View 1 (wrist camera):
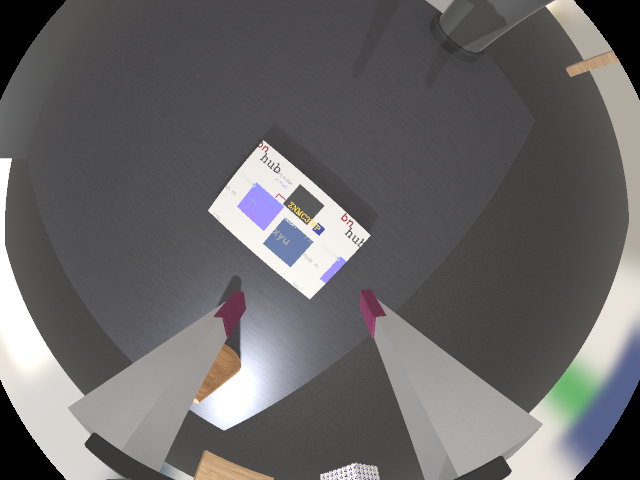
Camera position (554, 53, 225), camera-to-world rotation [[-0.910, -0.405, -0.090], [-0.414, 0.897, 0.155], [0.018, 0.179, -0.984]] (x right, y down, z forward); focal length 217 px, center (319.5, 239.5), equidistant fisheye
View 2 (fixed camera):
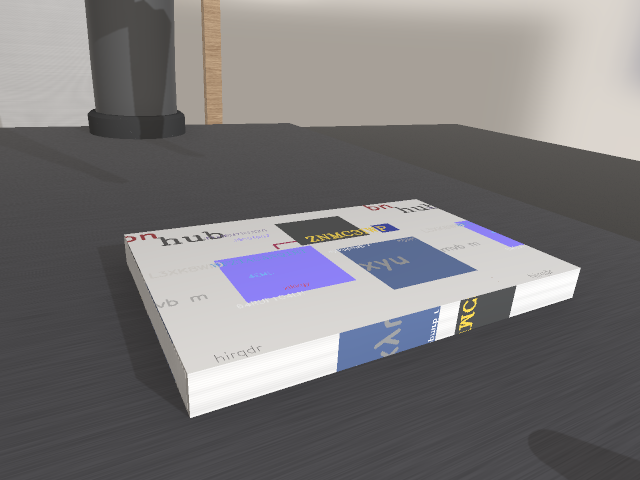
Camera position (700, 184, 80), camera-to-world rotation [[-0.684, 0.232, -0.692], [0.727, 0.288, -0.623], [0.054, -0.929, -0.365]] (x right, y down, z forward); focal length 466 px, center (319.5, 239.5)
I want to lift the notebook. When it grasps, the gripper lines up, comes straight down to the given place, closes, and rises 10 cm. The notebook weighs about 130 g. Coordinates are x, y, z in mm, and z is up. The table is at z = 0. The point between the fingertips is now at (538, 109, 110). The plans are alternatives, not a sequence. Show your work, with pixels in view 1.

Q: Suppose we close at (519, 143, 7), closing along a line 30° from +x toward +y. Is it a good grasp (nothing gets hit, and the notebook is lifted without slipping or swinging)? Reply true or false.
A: Open fingertips: (279, 293) and (342, 288)
Their height above the table: 7 mm
Way in: clear.
The fingers overlap it by 6 mm from their tips.
They meet a corner or a slope.
That's too steep for friction to hold.
Answer: false

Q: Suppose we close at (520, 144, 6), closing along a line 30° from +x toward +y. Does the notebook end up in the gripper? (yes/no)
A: Open fingertips: (279, 293) and (341, 288)
Their height above the table: 6 mm
Way in: clear.
The fingers overlap it by 7 mm from their tips.
They meet a corner or a slope.
That's too steep for friction to hold.
Answer: no

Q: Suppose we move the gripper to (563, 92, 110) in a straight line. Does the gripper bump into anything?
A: Path of the gripper's tip: (301, 301) to (270, 259)
Height above the table: 110 mm to 110 mm
Nothing is in the way.
Answer: No.

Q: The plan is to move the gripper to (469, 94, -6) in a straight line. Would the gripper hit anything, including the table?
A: Path of the gripper's tip: (301, 301) to (369, 265)
Height above the table: 110 mm to -6 mm
After 114 mm, a finger hits the notebook at (329, 265).
Answer: Yes.

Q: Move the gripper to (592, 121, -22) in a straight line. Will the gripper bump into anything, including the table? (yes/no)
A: Path of the gripper's tip: (301, 301) to (262, 241)
Height above the table: 110 mm to -22 mm
After 106 mm, a finger hits the notebook at (302, 254).
Answer: yes
